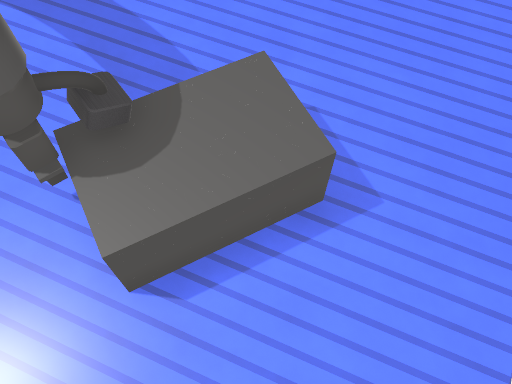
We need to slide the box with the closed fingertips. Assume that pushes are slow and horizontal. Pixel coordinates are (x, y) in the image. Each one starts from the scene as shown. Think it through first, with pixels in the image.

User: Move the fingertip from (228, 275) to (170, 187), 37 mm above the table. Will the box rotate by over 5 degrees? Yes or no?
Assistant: Center of mass: (198, 168)
Looking along the push, its line passes 31 mm left of the center of mass.
Pushing on the left turns it clockwise.
Answer: Yes

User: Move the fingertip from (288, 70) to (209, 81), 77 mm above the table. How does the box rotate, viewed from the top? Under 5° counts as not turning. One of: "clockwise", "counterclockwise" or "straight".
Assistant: Center of mass: (198, 168)
Looking along the push, its line passes 78 mm right of the center of mass.
Pushing on the right turns it counterclockwise.
Answer: counterclockwise

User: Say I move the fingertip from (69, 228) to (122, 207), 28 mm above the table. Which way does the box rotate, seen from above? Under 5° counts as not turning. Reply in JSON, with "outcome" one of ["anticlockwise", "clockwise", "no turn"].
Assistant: Center of mass: (198, 168)
The line of the push goes through the center of mass.
That leaves almost no lever to turn it.
Answer: {"outcome": "no turn"}

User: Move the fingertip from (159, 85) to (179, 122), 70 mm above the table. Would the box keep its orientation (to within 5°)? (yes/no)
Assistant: Center of mass: (198, 168)
Looking along the push, its line passes 1 mm left of the center of mass.
That leaves almost no lever to turn it.
Answer: yes
